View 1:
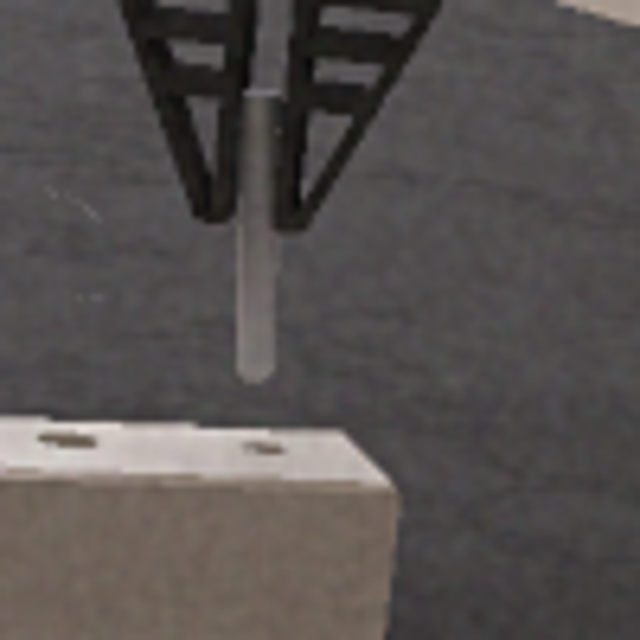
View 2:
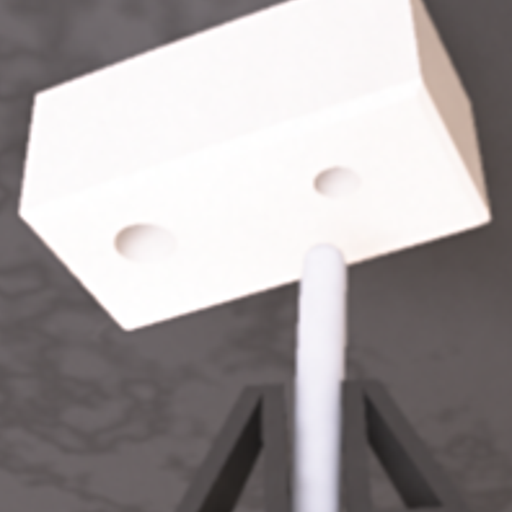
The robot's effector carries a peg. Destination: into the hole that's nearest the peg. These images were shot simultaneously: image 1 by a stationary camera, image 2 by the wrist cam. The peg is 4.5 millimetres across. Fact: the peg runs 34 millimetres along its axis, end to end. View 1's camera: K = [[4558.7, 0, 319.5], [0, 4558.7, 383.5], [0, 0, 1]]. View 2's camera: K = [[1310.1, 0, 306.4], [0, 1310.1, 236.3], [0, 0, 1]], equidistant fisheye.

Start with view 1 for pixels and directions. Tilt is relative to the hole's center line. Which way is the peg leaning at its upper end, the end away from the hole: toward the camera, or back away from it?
Toward the camera
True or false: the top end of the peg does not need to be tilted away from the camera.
False
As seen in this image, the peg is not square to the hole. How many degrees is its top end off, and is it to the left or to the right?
5 degrees, to the left
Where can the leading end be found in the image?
(254, 382)
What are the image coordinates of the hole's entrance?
(263, 448)
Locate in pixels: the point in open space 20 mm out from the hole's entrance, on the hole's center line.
(281, 280)
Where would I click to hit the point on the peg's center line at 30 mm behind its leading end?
(260, 126)
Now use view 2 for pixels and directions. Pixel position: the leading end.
(324, 247)
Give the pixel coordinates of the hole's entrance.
(337, 182)
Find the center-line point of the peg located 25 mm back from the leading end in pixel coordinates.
(317, 463)
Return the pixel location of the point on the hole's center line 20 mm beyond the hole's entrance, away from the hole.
(348, 336)
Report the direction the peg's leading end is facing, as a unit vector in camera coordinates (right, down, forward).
[0.04, -0.79, 0.61]
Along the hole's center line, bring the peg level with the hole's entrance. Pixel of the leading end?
(321, 190)
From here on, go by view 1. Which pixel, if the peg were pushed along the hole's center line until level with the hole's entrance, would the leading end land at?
(247, 448)
